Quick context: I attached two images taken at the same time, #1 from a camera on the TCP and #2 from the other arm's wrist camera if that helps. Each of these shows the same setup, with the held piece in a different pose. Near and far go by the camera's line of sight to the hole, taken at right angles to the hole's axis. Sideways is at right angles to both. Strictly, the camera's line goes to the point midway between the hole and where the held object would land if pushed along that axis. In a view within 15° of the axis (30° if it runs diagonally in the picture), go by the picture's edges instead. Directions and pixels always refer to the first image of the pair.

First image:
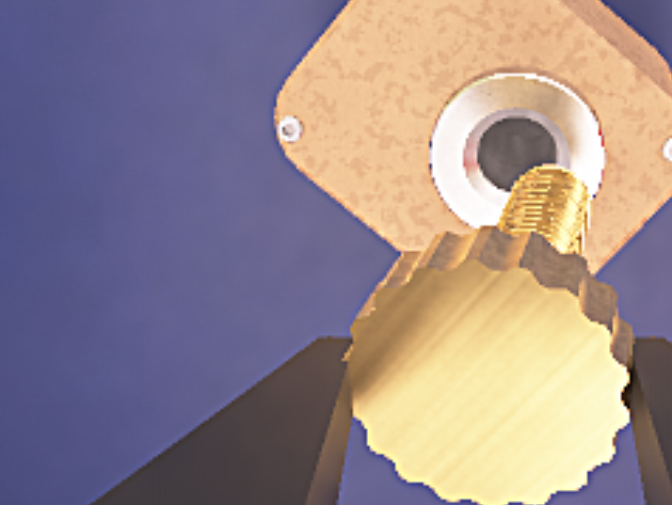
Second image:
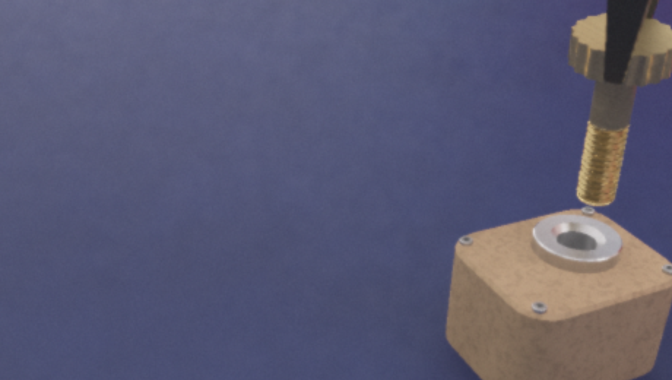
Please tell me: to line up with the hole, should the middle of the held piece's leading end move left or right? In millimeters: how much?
left, 6.0 mm
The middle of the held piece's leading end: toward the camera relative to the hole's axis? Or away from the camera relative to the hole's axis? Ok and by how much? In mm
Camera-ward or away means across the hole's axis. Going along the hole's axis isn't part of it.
away, 1.6 mm
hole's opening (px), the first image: [516, 159]
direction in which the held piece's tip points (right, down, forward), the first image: [0.18, -0.27, 0.95]

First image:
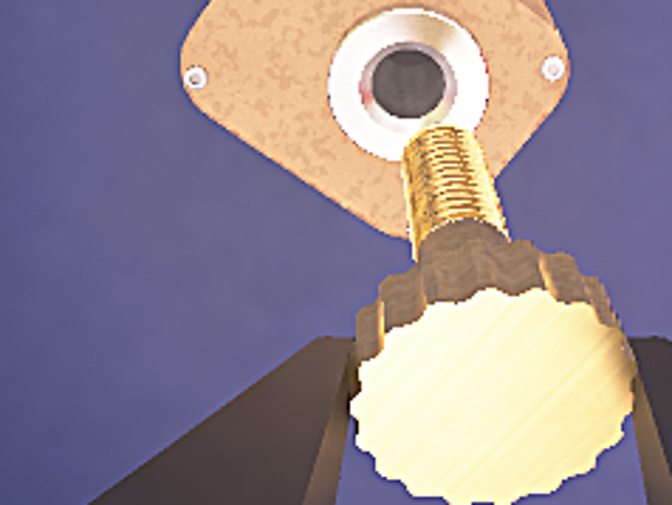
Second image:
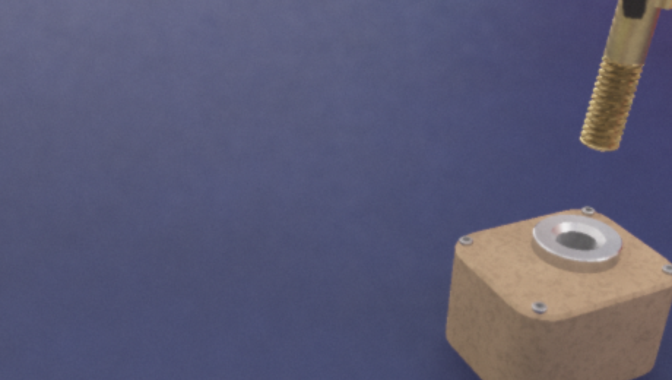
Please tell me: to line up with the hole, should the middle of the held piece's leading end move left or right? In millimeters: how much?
left, 5.0 mm
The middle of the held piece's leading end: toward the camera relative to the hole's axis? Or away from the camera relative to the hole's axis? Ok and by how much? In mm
0.0 mm
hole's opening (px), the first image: [408, 88]
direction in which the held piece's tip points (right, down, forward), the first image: [-0.14, -0.42, 0.90]

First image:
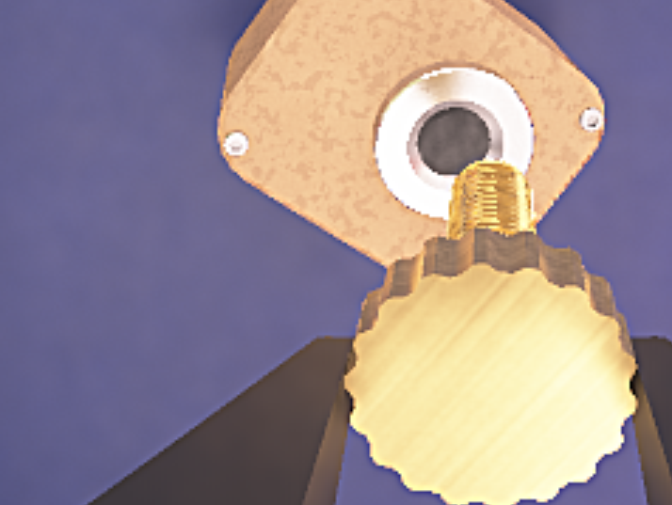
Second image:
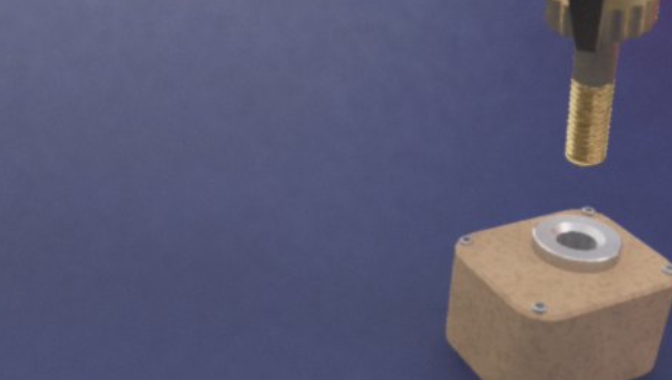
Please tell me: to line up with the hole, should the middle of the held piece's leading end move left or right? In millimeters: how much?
left, 1.8 mm
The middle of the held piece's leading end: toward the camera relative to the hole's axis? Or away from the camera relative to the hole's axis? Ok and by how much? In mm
toward, 2.1 mm
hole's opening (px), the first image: [455, 146]
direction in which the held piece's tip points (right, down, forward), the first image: [0.00, -0.29, 0.96]

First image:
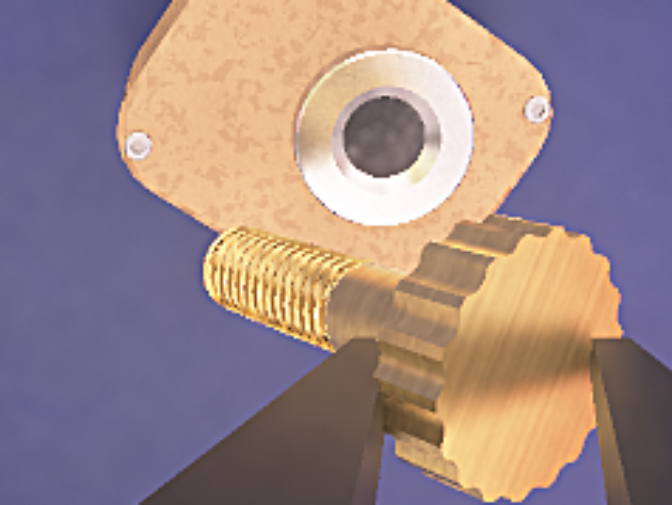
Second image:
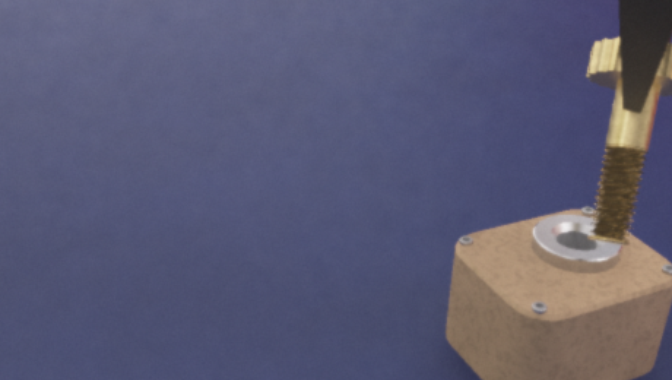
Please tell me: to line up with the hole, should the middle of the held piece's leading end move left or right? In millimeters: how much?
right, 26.5 mm
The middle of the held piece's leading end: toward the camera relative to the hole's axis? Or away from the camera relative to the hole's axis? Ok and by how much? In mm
away, 4.6 mm
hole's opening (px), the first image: [386, 141]
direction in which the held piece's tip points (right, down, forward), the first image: [-0.74, -0.08, 0.67]

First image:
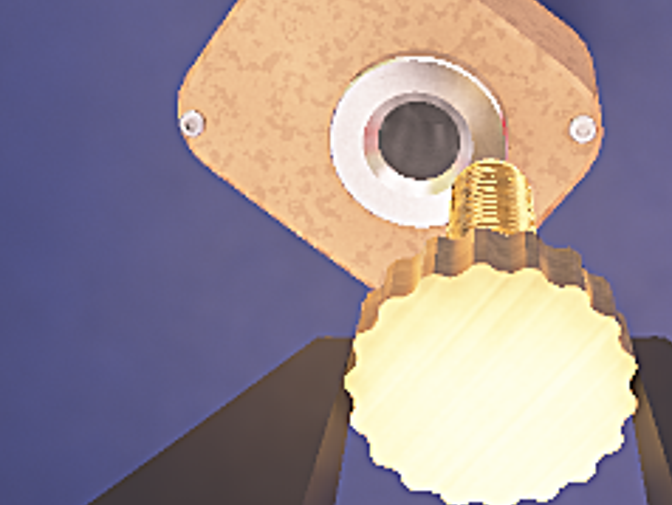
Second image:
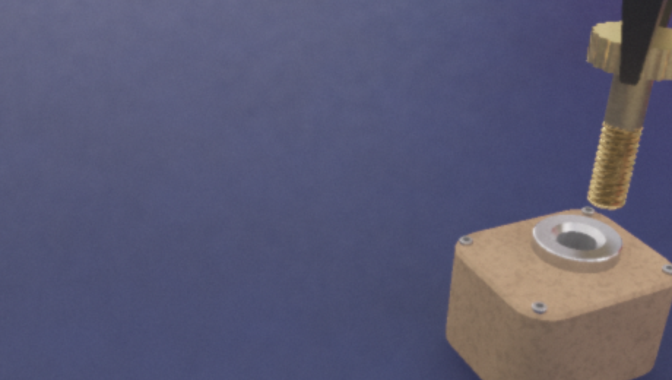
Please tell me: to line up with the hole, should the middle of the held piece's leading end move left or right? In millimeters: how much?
left, 12.5 mm
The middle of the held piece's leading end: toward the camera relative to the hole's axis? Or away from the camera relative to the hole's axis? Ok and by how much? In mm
away, 1.7 mm
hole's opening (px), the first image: [417, 145]
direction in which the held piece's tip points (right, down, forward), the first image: [0.00, -0.29, 0.96]

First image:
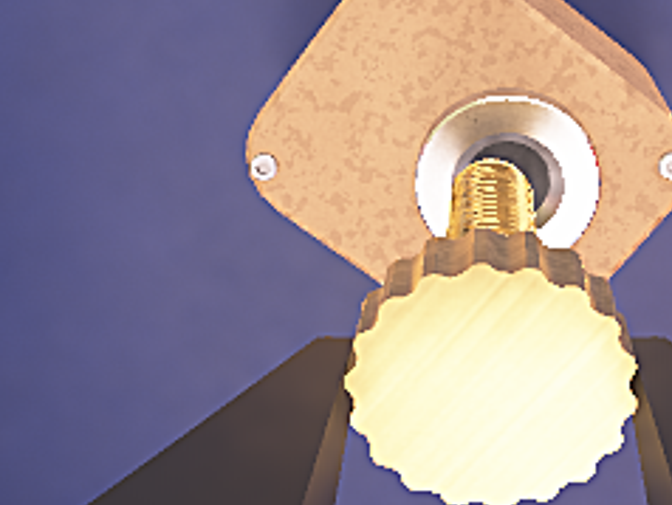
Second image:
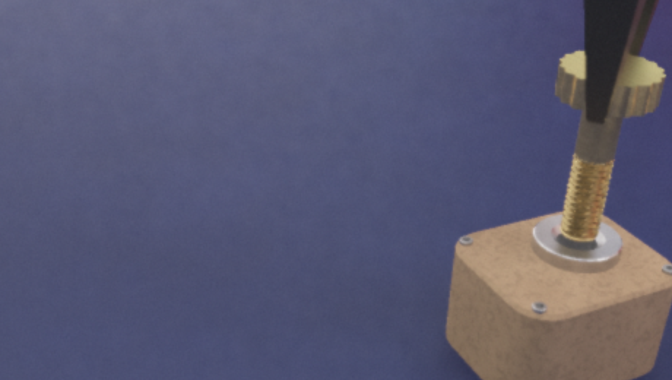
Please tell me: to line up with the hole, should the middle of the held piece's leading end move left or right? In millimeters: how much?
right, 2.4 mm
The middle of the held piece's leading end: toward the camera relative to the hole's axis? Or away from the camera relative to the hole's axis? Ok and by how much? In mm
away, 0.3 mm
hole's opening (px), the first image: [507, 186]
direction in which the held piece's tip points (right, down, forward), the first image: [0.00, -0.29, 0.96]
